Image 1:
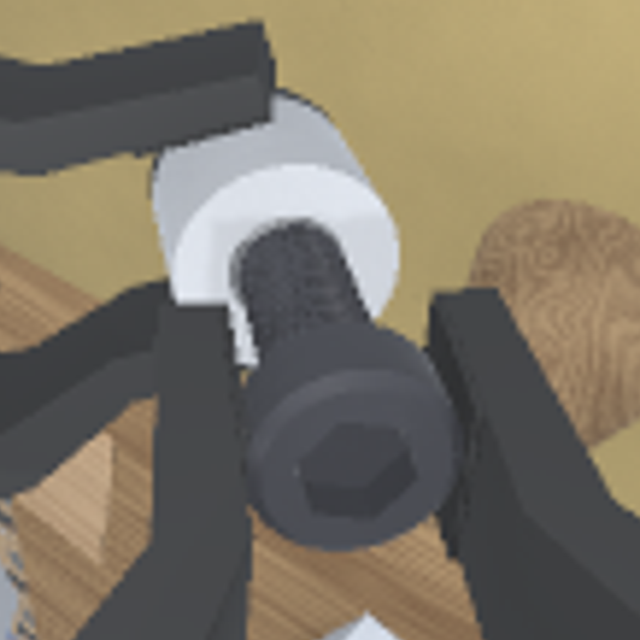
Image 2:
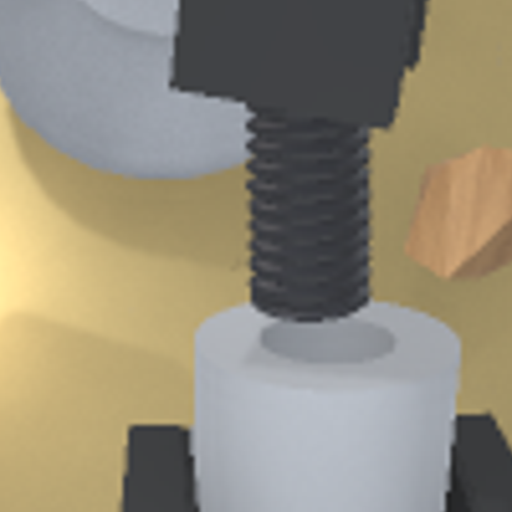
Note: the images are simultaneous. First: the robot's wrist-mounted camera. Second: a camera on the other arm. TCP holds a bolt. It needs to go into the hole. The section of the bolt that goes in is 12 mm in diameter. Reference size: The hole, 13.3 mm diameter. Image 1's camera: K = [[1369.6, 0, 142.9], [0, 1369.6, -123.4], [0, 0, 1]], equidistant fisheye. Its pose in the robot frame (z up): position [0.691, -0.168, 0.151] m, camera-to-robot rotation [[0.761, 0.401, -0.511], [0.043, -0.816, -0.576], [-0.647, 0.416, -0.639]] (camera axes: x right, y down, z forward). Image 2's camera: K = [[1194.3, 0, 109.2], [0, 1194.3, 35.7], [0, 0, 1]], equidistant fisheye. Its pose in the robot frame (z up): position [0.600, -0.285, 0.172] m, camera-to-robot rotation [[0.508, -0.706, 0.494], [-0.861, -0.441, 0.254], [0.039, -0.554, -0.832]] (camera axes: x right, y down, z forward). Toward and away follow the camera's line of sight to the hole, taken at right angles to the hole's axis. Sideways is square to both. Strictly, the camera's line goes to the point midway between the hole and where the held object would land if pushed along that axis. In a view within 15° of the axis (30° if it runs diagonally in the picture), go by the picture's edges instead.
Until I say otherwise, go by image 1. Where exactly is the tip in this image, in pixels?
(291,271)

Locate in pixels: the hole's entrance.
(287,270)

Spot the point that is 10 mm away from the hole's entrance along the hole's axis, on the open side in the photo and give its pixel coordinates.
(305,313)

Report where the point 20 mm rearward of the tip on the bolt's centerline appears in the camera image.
(321,360)

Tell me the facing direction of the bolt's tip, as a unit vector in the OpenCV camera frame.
[-0.04, -0.16, 0.99]

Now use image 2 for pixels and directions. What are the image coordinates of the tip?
(309,300)

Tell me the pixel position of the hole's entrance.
(328,338)

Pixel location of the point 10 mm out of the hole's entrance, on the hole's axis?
(333,239)

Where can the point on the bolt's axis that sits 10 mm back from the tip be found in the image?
(309,200)

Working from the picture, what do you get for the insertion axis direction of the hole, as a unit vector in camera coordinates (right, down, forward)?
[0.00, 0.99, 0.11]

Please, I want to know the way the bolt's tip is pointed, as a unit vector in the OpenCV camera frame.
[0.05, 0.99, 0.15]

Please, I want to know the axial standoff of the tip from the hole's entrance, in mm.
4.0

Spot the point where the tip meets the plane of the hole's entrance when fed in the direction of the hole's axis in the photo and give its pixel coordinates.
(308,338)

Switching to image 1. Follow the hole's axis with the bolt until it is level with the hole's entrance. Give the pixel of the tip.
(284,255)

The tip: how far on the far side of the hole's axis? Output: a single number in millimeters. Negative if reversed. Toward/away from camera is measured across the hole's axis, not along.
-1.9

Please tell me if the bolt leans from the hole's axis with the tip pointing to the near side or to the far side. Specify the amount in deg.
3° to the far side

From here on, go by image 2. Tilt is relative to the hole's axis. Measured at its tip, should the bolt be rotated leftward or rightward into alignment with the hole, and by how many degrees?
Leftward, 2°
